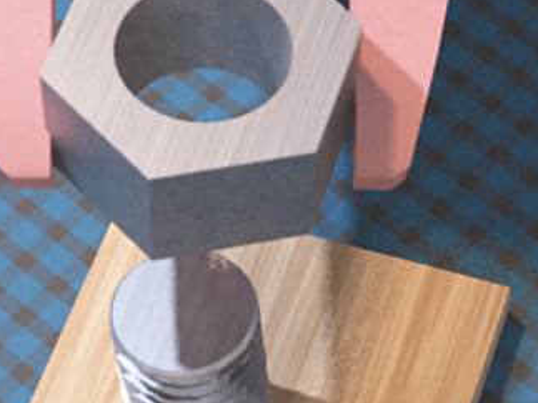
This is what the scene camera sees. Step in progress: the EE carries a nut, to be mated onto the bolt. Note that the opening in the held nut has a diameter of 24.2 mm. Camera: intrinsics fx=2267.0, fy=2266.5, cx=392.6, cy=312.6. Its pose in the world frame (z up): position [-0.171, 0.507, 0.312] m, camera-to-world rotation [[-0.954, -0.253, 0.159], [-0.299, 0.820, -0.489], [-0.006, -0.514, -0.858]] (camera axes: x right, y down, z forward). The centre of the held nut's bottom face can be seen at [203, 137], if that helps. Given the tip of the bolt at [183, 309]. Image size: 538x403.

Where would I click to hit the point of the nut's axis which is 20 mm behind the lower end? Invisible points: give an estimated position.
[203, 51]
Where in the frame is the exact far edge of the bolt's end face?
[174, 250]
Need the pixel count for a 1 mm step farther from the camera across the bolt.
5.5
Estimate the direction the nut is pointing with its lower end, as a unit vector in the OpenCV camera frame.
[-0.07, 0.51, 0.86]
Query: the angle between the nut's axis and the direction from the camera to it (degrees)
35°
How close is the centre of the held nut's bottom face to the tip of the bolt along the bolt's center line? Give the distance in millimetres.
34.7 mm
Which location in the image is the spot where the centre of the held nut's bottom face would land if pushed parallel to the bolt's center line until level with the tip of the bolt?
[221, 266]
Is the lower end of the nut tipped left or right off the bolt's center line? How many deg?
left, 4°
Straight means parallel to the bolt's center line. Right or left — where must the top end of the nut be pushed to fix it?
It must be pushed to the left.
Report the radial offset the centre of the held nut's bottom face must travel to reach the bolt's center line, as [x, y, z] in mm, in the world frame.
[3.0, 9.0, 0.0]
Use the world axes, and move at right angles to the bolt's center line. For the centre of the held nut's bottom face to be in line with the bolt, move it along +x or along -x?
+x
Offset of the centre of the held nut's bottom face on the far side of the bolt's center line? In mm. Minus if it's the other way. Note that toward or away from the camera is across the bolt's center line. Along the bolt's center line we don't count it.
6.7
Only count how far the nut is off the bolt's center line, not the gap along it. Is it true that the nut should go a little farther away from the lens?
No
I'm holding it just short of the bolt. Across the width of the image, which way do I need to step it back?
To the left.
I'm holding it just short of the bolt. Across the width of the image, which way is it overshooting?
To the right.
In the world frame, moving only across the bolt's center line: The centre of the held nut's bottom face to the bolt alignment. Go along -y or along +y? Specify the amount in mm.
+y, 9.0 mm
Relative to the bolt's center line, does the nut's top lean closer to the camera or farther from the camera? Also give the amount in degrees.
closer, 1°
